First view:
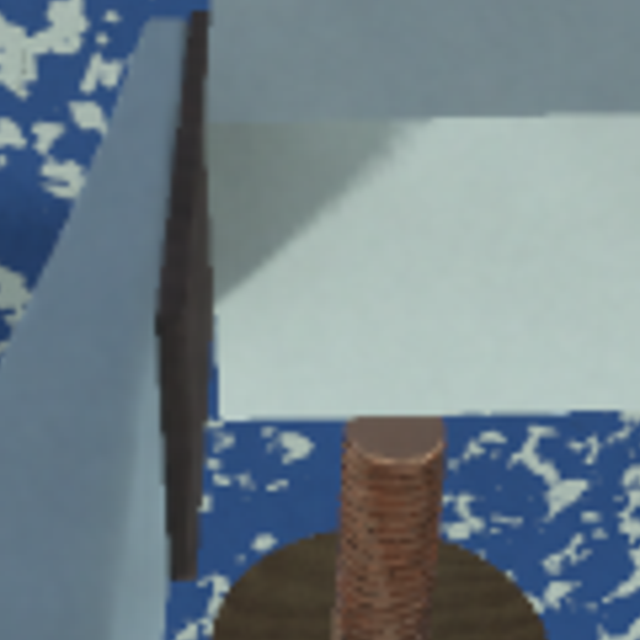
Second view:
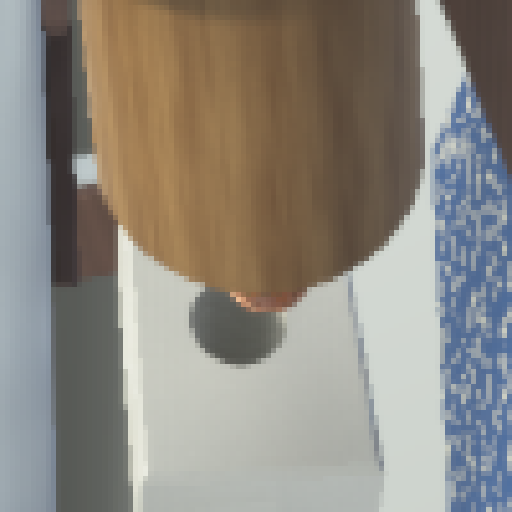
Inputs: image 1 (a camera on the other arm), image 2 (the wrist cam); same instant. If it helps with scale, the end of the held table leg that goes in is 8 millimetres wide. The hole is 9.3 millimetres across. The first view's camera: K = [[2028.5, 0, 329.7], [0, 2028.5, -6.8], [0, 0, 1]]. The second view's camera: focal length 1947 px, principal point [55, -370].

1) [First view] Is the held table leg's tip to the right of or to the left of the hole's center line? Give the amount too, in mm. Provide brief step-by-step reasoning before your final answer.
Leading end at [395, 427], hole at [439, 319]
Gap along the axis ≈ 12.2 mm
Pushed straight in, it lands at [396, 302]
Its miss has a component of 43.4 px to the left
Scale that way ≈ 13.92 px/mm
Offset = 43.4 / 13.92 = 3.1 mm
So: Left, 3.1 mm
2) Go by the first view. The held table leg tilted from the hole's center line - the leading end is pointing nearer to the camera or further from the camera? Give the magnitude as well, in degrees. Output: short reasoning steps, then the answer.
Leading end at [395, 427]
20 mm back along its center line: [381, 627]
If it were straight, that would be at [394, 610]
The difference has a component of 18.2 px nearer to the camera
At about 9.81 px/mm, that's 18.2 / 9.81 = 1.9 mm
Its back end leans asin(1.9 / 20) = 5° that way, so its leading end points further from the camera
So: Further, 5°
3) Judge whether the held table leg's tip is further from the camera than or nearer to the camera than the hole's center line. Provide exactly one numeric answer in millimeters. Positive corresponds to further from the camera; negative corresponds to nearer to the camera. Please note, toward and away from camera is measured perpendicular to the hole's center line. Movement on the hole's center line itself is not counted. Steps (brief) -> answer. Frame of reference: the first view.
The first view: leading end at [395, 427], hole at [439, 319]
The second view: leading end at [268, 274], hole at [238, 320]
Let g be the gap along the axis, d the offset away from the first view's camera, and s the offset to the right in the first view
s ≈ -3.1 mm
In the first view it looks 8.1 mm out along the axis: 0.76 g - 0.65 d - 0.01 s = 8.1
In the second view it looks 2.5 mm across the axis (right is positive): 0.97 d - 0.23 s = 2.5
Solving: g = 12.2 mm, d = 1.8 mm
So: 1.8
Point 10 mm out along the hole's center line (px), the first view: [437, 423]
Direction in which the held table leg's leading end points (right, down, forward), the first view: [0.04, -0.89, -0.45]
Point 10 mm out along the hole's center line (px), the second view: [241, 261]
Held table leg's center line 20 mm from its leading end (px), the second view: [259, 153]
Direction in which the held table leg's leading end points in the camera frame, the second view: [0.11, 0.73, 0.67]
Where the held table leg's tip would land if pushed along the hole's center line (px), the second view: [262, 348]
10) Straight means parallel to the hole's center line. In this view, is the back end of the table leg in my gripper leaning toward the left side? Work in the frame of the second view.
Yes
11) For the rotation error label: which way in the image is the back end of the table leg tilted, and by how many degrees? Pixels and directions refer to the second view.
Left, 4°
